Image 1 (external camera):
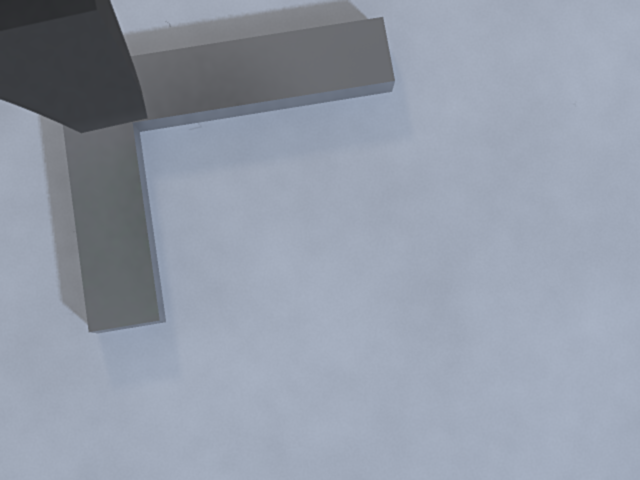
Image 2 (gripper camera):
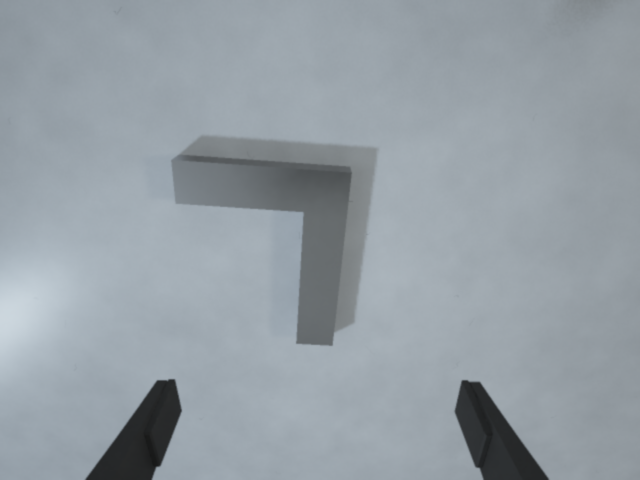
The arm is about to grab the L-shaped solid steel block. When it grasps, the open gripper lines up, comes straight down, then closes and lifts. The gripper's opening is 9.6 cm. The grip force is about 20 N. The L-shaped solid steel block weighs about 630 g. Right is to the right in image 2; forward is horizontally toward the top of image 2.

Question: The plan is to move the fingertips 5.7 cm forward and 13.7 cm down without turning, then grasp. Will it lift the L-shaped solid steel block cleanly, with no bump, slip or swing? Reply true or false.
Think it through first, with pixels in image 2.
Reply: Open fingertips: (240, 143) and (399, 144)
Their height above the table: 0.5 cm
Way in: clear.
Between the pads: nothing. They close 0.3 cm to the side of it.
Answer: false
